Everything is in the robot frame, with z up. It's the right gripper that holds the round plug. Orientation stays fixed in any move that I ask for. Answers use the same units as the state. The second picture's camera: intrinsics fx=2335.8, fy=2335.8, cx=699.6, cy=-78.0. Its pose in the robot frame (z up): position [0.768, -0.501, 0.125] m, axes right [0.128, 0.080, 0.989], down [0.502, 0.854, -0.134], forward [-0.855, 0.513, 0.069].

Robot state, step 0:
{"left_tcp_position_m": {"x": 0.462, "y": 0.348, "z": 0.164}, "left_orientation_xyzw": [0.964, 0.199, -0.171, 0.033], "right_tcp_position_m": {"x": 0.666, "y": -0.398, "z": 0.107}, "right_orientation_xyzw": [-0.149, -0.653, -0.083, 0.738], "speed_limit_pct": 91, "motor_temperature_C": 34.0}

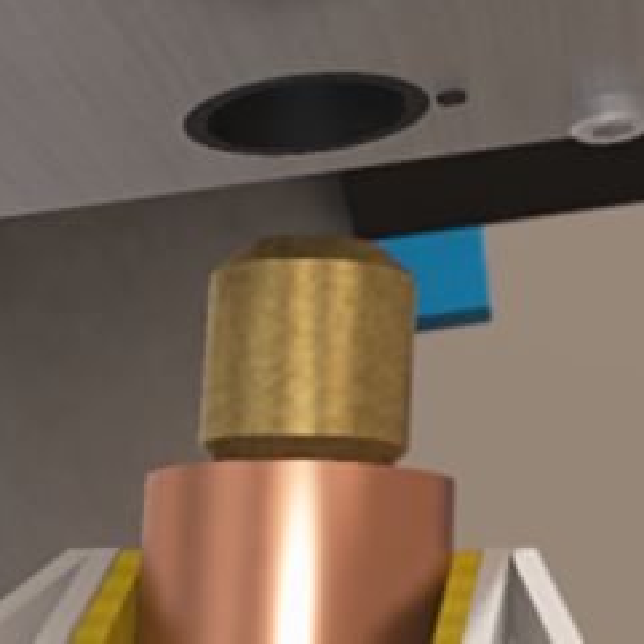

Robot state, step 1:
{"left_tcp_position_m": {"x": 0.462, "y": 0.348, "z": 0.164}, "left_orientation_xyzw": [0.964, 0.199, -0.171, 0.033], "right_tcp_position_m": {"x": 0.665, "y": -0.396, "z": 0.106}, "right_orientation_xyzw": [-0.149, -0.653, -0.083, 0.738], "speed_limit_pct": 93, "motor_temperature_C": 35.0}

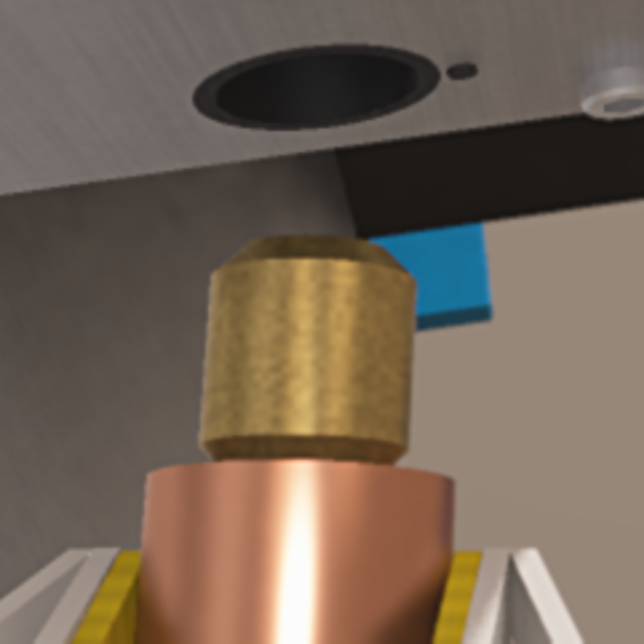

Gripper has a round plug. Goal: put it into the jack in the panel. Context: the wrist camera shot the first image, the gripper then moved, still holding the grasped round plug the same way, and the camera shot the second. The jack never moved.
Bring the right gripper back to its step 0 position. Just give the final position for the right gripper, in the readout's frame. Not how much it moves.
{"x": 0.666, "y": -0.398, "z": 0.107}
